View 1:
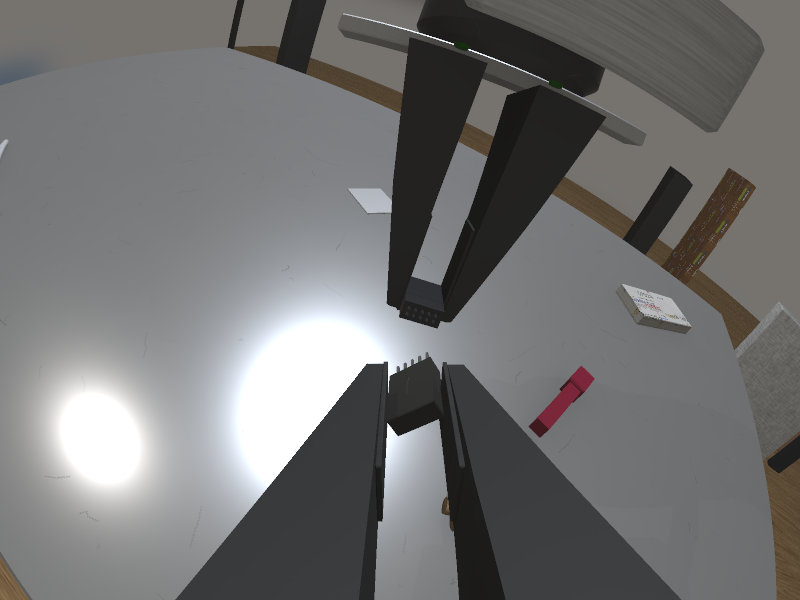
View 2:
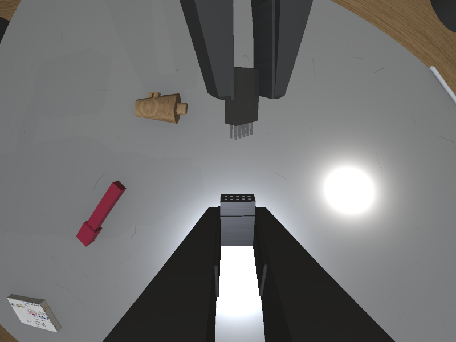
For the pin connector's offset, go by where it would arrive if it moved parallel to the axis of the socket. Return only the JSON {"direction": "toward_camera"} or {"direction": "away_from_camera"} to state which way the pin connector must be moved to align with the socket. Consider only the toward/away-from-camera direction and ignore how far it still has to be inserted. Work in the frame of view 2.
{"direction": "toward_camera"}

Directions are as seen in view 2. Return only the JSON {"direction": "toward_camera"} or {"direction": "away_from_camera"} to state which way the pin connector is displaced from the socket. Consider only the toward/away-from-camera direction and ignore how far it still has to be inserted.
{"direction": "away_from_camera"}

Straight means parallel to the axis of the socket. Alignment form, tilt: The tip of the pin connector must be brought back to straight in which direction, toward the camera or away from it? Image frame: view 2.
The tip must be brought back 4.3° toward the camera.

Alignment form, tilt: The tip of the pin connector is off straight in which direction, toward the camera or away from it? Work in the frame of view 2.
The tip is off straight by 4.3° away from the camera.

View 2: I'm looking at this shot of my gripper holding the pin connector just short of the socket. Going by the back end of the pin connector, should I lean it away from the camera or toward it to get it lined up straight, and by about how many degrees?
Away from the camera, 4.3°

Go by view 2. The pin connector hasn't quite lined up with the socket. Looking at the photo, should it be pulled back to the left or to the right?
It should be pulled back to the left.

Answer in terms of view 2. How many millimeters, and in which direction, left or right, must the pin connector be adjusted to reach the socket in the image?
1.1 mm, left

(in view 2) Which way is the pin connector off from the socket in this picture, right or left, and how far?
Right, 1.1 mm
